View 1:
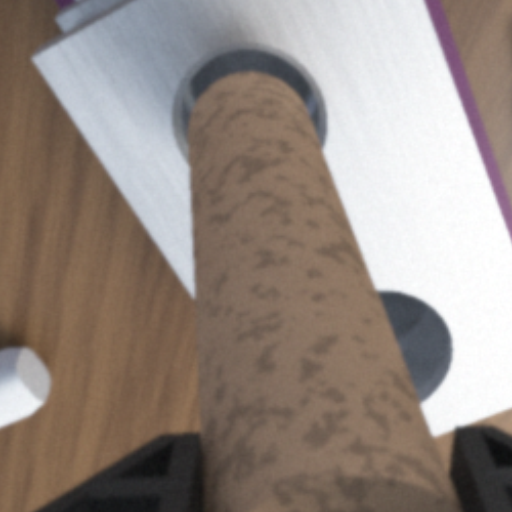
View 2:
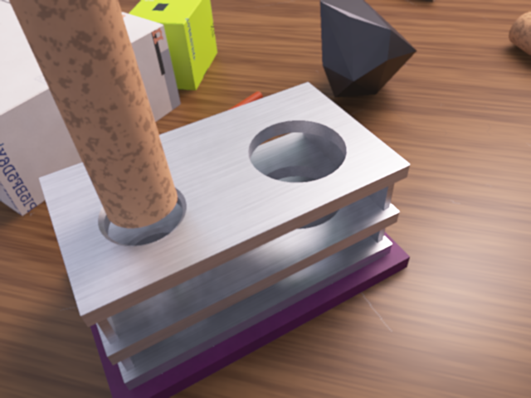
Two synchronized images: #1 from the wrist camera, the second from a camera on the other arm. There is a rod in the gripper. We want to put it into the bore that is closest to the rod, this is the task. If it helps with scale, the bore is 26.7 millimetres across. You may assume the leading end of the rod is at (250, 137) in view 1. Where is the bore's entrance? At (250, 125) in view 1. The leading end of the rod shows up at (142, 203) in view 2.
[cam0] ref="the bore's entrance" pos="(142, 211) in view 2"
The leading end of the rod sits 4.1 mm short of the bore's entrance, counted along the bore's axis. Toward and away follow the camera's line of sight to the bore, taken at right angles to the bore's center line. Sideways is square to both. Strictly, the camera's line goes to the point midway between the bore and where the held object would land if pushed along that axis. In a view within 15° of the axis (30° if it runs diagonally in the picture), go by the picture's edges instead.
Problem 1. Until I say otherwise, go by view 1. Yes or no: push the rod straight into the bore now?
No. Swing the rod's back end 4.2° left and 2.9° away from the camera, pivoting on its leading end. Then guide it straight in.
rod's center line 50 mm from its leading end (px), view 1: (275, 256)
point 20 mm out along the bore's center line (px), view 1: (250, 168)
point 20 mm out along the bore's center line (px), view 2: (126, 167)
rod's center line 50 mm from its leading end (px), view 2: (88, 60)
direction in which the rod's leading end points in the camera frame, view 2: [0.10, 0.75, 0.65]
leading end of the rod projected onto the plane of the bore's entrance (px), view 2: (145, 211)
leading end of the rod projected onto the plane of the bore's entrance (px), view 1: (250, 129)
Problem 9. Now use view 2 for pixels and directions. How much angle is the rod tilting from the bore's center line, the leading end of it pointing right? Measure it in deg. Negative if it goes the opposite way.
0.9
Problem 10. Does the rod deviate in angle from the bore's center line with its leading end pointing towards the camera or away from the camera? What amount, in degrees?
towards, 5.0°
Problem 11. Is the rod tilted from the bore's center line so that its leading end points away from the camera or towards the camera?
towards
